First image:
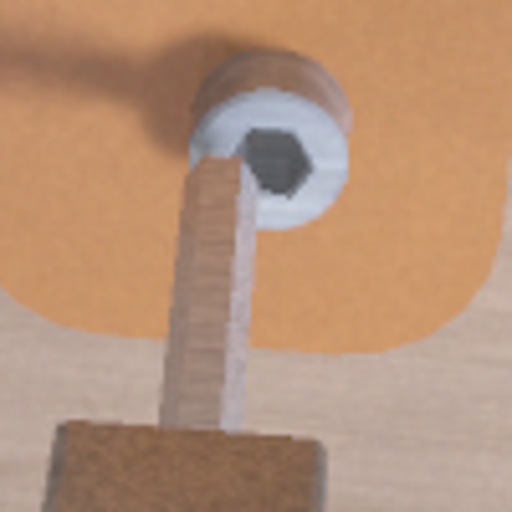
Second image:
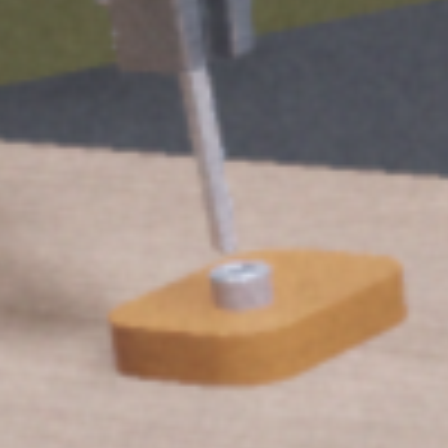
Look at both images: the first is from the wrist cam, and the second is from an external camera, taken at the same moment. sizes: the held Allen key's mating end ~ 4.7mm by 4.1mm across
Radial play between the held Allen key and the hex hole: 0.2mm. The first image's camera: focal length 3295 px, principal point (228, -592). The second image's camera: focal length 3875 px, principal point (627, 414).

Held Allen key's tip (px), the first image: (221, 179)
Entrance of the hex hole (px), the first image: (268, 164)
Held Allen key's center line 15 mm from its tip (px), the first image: (207, 341)
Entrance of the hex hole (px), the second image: (239, 269)
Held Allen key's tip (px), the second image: (225, 248)
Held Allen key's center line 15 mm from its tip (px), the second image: (209, 162)
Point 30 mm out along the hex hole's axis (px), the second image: (219, 91)
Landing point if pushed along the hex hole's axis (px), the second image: (227, 267)
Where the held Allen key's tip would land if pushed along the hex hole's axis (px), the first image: (224, 152)

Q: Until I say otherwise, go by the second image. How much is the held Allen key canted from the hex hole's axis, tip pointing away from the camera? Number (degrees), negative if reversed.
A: 5

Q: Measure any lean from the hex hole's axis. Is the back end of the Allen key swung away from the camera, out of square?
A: No

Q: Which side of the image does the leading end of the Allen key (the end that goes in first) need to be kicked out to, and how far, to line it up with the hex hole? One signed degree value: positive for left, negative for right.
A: 4°

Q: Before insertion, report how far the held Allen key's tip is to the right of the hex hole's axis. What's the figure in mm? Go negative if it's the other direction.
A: -1.9

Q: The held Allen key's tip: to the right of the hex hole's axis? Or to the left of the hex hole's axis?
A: Left

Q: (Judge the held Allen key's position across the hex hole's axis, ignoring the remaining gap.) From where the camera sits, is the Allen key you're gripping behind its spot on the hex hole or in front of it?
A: Behind

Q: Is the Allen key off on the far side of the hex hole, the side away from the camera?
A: Yes

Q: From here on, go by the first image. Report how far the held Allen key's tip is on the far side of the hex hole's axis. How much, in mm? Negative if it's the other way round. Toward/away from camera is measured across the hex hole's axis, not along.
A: -0.6

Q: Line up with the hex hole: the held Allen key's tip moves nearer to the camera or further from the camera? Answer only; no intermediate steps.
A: Further

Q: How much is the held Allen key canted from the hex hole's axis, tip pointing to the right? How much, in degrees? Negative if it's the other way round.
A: 0
